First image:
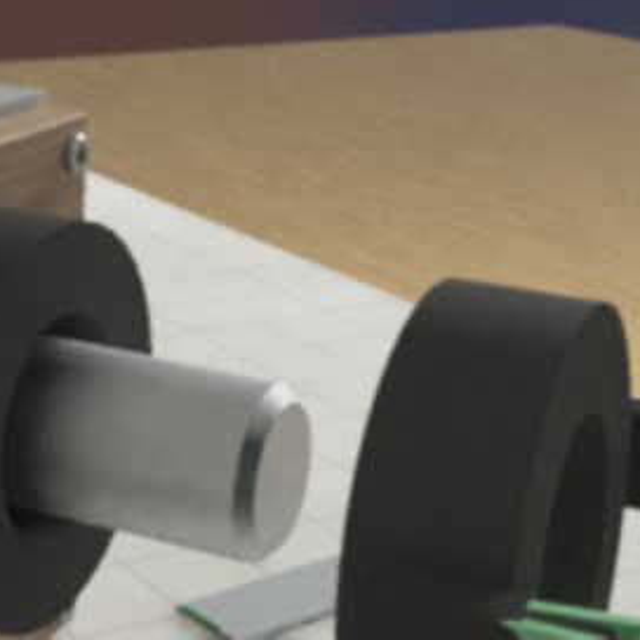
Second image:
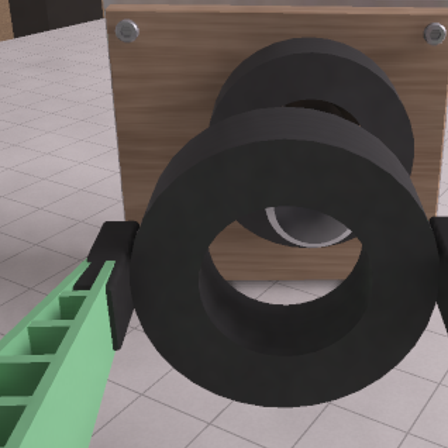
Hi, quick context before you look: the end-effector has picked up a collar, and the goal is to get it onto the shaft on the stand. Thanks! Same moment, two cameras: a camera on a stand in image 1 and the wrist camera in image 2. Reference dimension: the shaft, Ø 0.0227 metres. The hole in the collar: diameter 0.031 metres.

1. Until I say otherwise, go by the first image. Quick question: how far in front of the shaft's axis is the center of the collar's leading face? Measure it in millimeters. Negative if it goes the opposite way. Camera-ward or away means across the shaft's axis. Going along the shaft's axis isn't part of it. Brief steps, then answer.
The first image: leading end at [419, 513], shaft at [284, 476]
The second image: leading end at [285, 238], shaft at [315, 207]
Let g be the gap along the axis, d the offset away from the first image's camera, and s the offset downward in the first image
s ≈ 0.7 mm
In the first image it looks 15.9 mm out along the axis: 0.94 g + 0.33 d = 15.9
In the second image it looks -6.6 mm across the axis (right is positive): 0.87 d - 0.49 s = -6.6
Solving: g = 19.4 mm, d = -7.2 mm
Answer: 7.2

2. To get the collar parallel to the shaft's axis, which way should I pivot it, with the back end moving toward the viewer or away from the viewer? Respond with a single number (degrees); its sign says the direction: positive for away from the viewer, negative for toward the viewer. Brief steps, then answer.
Leading end at [419, 513]
10 mm back along its center line: [505, 533]
If it were straight, that would be at [505, 533]
The difference has a component of 0.0 px away from the viewer
At about 2.07 px/mm, that's 0.0 / 2.07 = 0.0 mm
Its back end leans asin(0.0 / 10) = 0° that way
Answer: 0

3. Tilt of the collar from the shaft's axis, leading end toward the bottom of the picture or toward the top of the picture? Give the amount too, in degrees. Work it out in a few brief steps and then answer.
Leading end at [419, 513]
10 mm back along its center line: [505, 533]
If it were straight, that would be at [505, 533]
The difference has a component of 0.0 px toward the bottom of the picture
At about 9.03 px/mm, that's 0.0 / 9.03 = 0.0 mm
Its back end leans asin(0.0 / 10) = 0° that way
Answer: 0°
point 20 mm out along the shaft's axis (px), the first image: [441, 512]
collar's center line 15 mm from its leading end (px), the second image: [286, 277]
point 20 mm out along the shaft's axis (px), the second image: [319, 249]
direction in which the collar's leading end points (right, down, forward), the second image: [-0.04, -0.41, 0.91]
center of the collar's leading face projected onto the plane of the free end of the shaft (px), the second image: [285, 198]
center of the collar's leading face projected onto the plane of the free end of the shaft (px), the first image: [263, 478]

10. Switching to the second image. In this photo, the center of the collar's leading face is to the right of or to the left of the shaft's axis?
left
